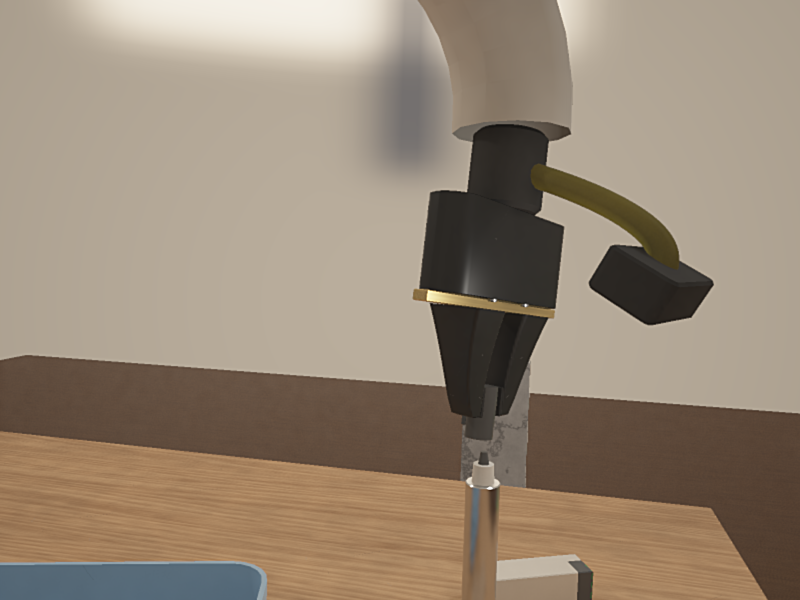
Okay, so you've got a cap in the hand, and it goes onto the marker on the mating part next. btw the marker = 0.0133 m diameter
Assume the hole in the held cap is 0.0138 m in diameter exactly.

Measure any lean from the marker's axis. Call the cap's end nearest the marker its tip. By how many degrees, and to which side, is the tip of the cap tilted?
4° to the left
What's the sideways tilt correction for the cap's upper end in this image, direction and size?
Left, 4°
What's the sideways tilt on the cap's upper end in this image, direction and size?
Right, 4°
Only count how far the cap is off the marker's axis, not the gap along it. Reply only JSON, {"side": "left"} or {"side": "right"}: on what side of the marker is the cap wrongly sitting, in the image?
{"side": "left"}
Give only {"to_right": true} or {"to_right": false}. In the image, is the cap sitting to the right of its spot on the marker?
{"to_right": false}
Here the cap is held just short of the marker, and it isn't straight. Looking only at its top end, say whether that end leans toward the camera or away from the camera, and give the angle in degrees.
Away from the camera, 6°
